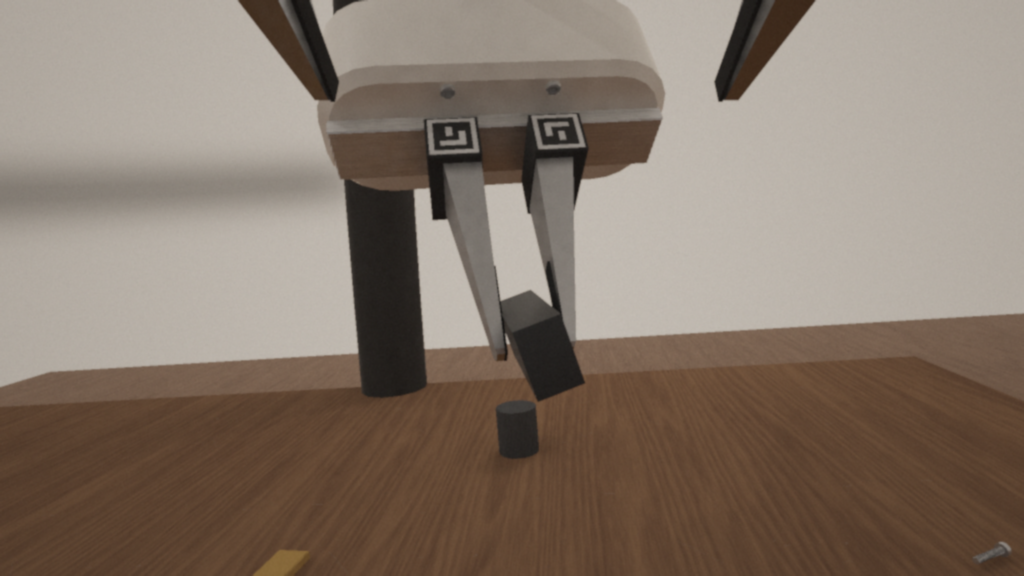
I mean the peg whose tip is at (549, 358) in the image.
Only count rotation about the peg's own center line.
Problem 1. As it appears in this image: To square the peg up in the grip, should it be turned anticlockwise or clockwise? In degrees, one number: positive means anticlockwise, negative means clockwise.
-16

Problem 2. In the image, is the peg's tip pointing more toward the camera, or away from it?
toward

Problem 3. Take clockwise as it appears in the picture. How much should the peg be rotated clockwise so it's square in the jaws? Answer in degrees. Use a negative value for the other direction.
16

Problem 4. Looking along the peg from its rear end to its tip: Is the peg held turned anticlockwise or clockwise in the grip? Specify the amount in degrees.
16 deg clockwise
